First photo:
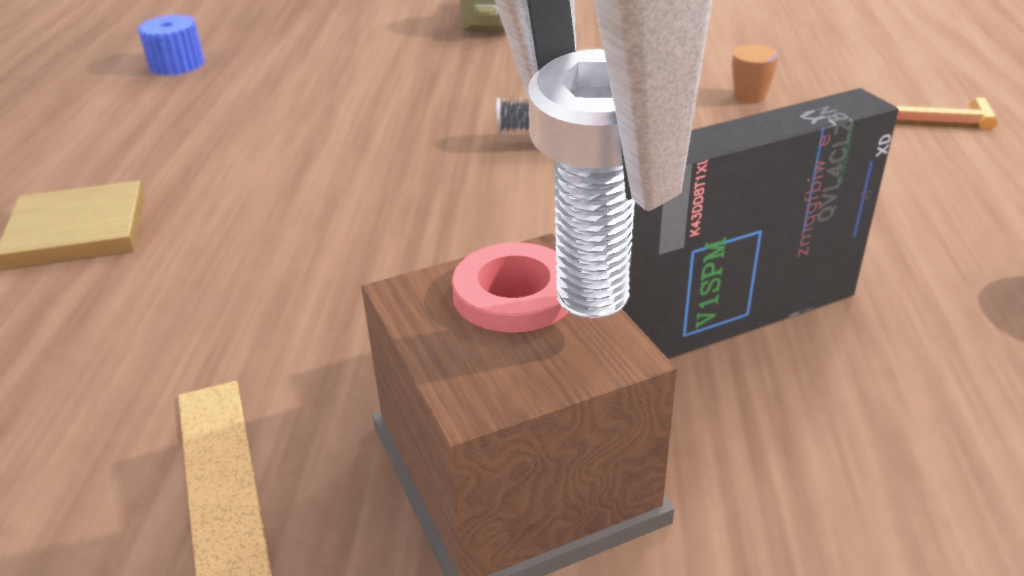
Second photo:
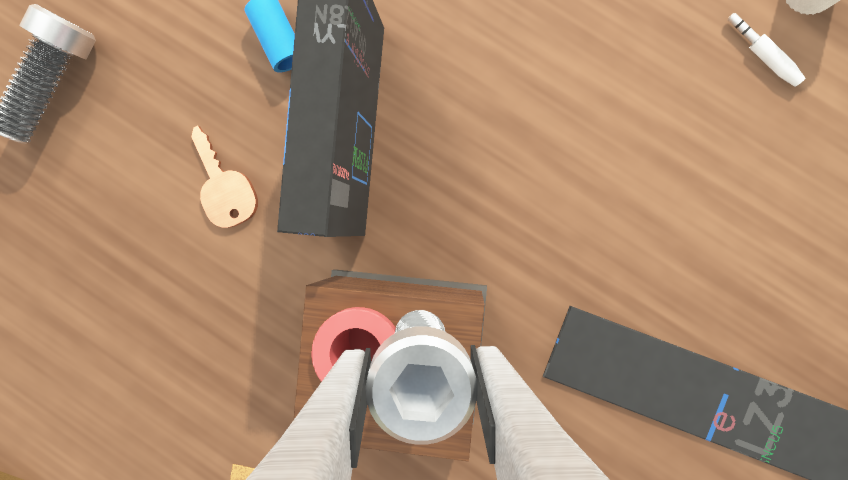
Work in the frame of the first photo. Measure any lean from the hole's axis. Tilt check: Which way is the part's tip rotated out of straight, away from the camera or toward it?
The tip is rotated 7° away from the camera.
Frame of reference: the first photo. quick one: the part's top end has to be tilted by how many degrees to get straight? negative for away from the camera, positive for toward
-7°
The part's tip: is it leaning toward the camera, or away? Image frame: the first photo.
away
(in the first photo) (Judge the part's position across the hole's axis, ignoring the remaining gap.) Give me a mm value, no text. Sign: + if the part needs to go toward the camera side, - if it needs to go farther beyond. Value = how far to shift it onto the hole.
-13.7
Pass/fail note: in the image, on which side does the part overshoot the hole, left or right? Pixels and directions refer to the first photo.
Right
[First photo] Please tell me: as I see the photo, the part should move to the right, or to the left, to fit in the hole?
To the left
